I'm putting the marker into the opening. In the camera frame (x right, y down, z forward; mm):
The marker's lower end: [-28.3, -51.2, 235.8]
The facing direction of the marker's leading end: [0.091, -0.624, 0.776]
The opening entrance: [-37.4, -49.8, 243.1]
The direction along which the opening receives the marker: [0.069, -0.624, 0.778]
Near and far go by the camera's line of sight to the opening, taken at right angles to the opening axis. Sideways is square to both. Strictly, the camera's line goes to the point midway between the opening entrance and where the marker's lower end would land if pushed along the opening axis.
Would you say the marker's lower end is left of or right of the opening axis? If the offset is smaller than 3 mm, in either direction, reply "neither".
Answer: Right
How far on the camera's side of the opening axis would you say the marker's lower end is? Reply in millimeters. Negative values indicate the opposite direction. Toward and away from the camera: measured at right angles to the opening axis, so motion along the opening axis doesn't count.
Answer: 9.0
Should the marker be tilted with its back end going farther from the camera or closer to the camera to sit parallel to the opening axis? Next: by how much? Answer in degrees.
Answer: Closer, 1°
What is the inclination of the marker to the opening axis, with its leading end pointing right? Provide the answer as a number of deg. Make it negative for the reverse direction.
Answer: 1
